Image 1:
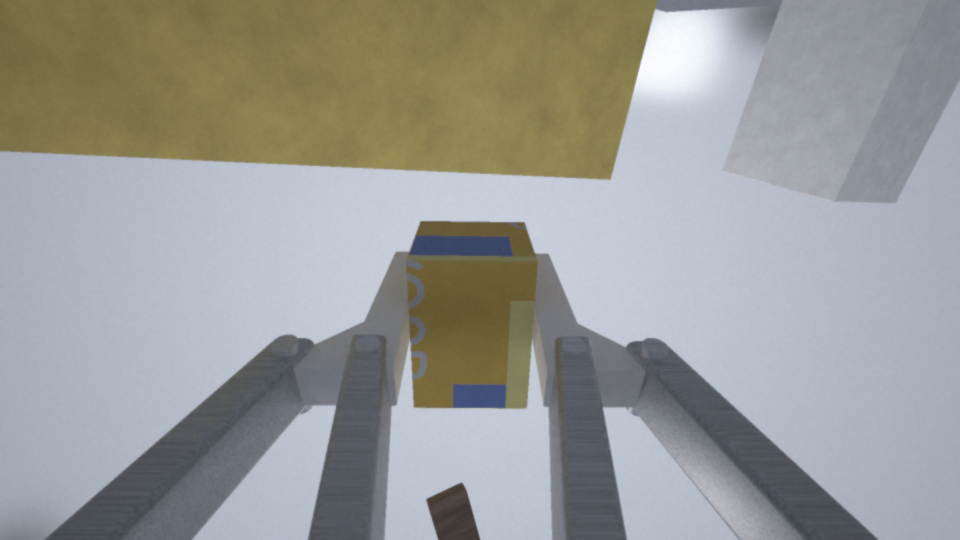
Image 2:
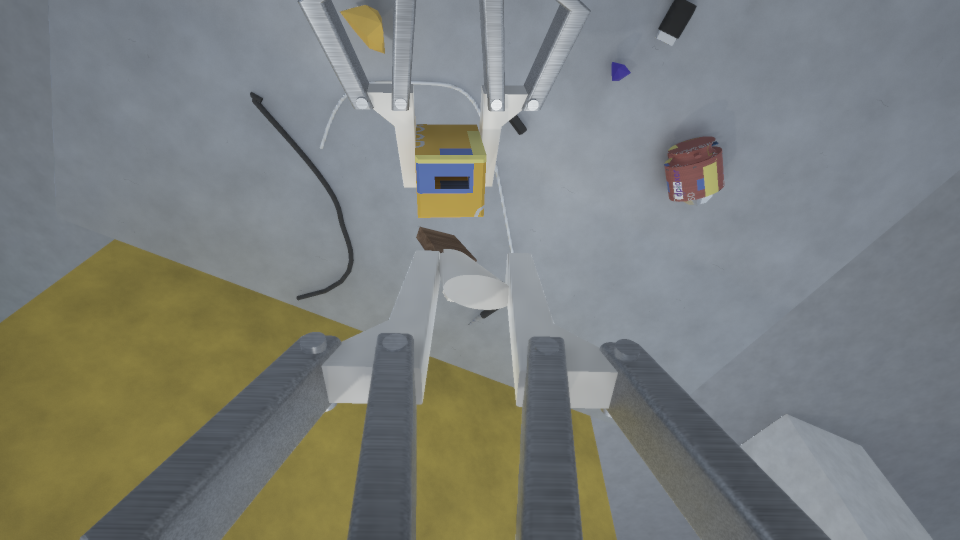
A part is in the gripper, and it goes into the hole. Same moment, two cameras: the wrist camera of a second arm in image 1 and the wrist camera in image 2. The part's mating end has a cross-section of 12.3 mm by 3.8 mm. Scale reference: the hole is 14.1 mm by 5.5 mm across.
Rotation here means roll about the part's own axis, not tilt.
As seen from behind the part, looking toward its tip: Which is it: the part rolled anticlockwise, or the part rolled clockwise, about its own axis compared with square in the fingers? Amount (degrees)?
clockwise, 19.5 degrees
